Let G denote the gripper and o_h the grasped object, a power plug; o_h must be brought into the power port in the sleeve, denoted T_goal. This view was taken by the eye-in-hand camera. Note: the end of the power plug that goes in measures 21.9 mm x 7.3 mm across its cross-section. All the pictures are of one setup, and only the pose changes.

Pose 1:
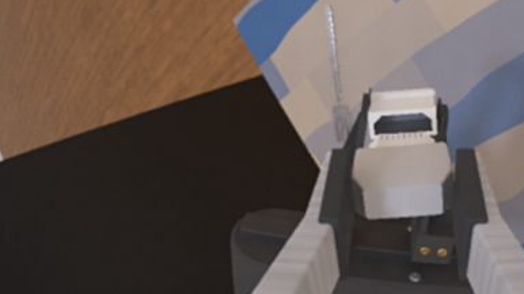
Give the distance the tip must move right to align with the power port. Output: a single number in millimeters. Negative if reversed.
0.3

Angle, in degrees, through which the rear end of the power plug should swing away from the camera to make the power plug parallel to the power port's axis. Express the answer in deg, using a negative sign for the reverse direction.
0

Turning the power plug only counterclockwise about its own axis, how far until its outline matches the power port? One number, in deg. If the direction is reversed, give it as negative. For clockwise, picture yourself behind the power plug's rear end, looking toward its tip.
0

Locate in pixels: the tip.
[402, 143]

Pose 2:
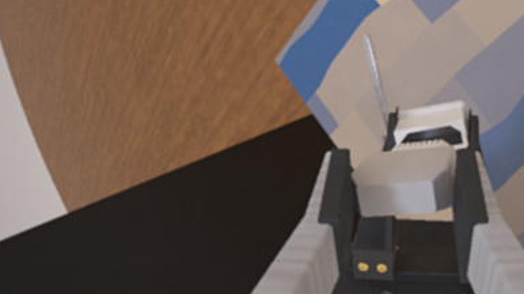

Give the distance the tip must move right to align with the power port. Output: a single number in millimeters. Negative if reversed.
2.8

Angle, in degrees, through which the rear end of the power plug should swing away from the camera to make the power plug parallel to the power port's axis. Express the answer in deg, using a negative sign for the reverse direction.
1

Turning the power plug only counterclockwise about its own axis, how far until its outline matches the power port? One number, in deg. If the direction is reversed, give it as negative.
3

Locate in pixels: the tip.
[421, 151]

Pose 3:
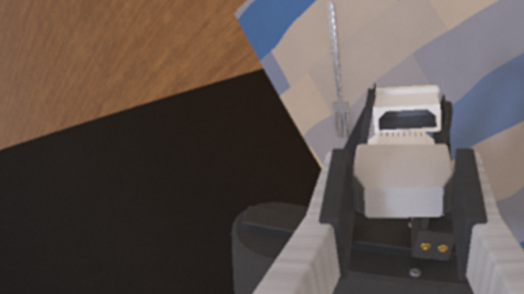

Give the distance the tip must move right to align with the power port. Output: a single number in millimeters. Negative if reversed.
2.3

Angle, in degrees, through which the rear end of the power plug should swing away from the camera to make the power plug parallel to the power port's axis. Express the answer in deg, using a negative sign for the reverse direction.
-1

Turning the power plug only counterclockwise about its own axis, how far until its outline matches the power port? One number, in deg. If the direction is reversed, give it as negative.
3

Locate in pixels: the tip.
[401, 141]
